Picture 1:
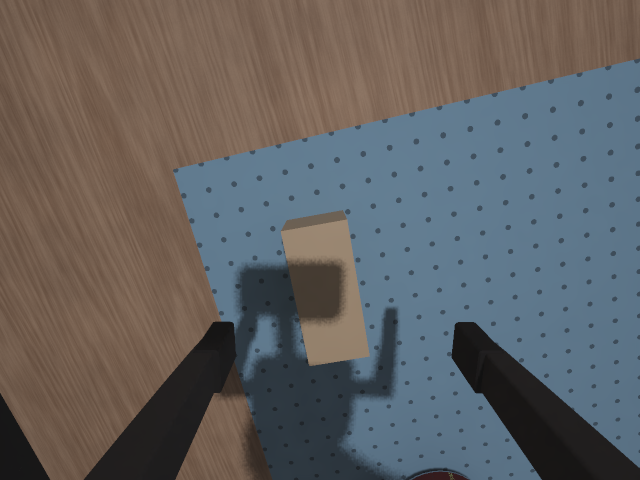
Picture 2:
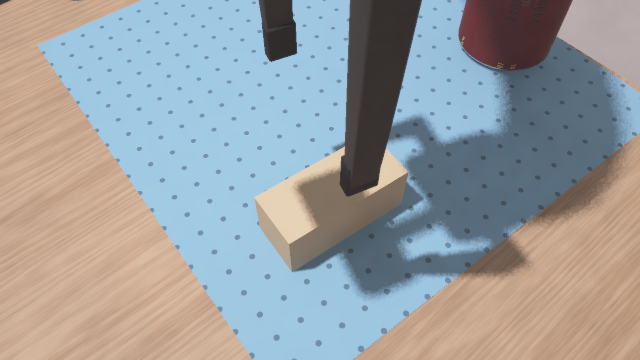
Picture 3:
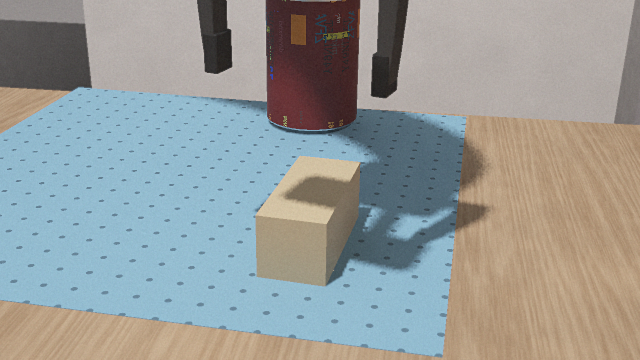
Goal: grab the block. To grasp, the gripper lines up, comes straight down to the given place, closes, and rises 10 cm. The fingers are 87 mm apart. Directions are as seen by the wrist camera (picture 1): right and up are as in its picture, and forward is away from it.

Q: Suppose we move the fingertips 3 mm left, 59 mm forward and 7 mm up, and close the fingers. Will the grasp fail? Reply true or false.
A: true

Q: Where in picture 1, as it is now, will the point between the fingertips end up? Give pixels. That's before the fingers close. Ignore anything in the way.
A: (331, 297)
